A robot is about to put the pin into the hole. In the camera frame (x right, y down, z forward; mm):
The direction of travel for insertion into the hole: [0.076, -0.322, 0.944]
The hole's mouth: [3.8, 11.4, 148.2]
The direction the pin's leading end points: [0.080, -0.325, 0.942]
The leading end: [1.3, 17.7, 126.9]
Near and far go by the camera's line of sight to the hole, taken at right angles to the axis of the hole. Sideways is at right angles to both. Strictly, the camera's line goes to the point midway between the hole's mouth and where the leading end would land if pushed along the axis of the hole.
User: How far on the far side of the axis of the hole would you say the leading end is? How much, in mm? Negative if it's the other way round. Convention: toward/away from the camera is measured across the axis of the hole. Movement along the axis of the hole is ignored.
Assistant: -0.7

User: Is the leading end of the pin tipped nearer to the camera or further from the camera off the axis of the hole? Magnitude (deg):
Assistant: 0°

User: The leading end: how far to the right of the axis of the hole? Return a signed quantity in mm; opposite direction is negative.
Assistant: -0.9
